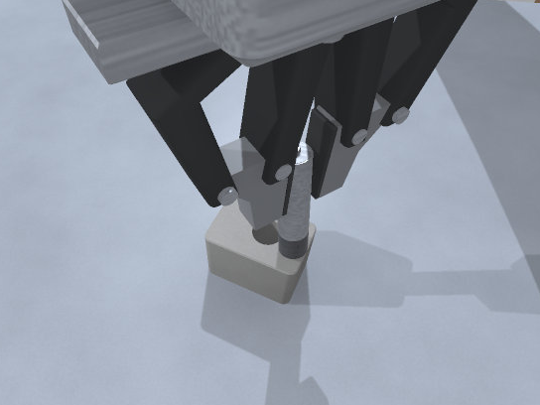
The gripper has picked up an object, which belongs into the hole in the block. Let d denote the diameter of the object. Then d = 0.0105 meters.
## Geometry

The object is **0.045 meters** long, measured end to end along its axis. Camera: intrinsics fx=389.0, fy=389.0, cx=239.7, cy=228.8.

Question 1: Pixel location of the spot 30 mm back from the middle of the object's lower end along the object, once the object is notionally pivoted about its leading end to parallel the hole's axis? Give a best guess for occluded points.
[305, 194]
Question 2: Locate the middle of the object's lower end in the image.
[293, 247]
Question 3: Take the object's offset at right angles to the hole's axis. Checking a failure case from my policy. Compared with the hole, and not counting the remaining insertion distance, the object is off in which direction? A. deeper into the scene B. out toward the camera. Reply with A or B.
B
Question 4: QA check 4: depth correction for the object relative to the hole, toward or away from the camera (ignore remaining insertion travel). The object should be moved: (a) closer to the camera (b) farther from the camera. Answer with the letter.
b
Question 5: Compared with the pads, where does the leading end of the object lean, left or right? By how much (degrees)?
Right, 2.4°
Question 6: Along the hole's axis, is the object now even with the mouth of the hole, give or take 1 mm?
Yes
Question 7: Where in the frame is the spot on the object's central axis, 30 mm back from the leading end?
[293, 188]
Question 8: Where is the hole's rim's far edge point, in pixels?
[269, 219]
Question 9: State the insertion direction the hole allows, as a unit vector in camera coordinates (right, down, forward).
[-0.01, 0.57, 0.82]
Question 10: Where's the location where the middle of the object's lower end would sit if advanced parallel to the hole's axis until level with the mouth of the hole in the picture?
[292, 249]
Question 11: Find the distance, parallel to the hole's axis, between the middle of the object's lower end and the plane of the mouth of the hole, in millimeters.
0.8 mm
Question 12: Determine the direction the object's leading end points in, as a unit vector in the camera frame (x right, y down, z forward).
[0.10, 0.64, 0.77]
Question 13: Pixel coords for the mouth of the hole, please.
[267, 232]
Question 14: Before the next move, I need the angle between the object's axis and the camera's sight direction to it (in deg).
36.8°
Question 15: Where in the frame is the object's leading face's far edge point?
[294, 236]
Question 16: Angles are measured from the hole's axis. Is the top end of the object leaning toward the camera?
No
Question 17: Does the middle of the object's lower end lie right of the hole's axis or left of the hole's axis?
Right
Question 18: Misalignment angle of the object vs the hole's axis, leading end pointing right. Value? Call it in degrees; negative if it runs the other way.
7.0
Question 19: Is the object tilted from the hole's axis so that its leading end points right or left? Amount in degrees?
Right, 7.0°
